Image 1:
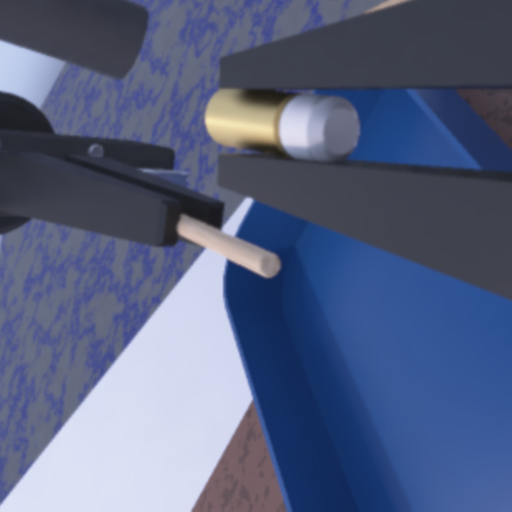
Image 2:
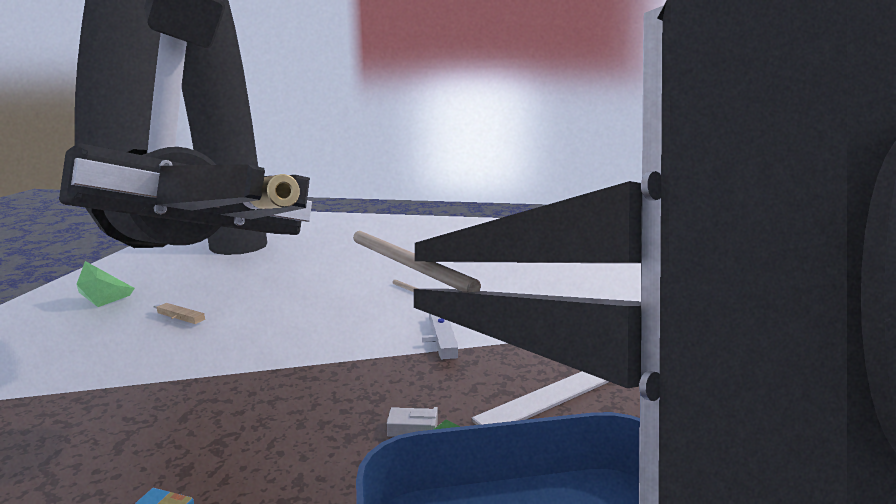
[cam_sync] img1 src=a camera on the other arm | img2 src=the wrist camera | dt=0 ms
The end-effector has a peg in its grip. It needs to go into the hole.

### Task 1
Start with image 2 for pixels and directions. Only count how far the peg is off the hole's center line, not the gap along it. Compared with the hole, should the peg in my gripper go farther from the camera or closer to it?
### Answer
It should go closer to the camera.
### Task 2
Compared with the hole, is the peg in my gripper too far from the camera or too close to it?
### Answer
It's too far from the camera.
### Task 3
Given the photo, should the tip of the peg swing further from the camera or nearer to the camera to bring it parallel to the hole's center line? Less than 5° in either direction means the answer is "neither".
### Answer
neither
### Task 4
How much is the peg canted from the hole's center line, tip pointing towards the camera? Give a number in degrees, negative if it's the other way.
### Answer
-1
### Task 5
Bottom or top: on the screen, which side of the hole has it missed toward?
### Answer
bottom
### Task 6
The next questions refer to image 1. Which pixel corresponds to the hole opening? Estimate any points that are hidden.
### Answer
[229, 115]
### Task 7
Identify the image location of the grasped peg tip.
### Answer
[270, 265]
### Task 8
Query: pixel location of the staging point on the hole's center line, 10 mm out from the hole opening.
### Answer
[200, 111]
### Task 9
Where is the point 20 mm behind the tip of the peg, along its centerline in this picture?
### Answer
[229, 246]
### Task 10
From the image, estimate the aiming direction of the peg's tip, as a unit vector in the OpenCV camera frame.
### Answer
[0.46, 0.04, -0.89]
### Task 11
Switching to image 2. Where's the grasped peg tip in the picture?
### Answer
[358, 236]
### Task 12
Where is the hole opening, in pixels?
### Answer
[284, 190]
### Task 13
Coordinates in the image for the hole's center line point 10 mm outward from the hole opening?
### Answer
[295, 189]
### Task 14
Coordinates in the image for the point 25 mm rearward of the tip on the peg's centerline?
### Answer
[393, 252]
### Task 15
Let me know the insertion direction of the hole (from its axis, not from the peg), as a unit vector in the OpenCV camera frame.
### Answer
[-0.59, -0.04, 0.81]
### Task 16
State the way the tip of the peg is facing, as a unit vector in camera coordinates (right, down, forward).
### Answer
[-0.57, -0.22, 0.79]
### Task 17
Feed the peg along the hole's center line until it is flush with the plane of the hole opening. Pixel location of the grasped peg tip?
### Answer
[358, 236]
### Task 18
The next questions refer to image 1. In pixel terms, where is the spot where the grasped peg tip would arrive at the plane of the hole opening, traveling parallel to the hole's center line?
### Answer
[271, 266]
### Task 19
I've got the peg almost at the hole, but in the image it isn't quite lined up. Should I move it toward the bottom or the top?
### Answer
top
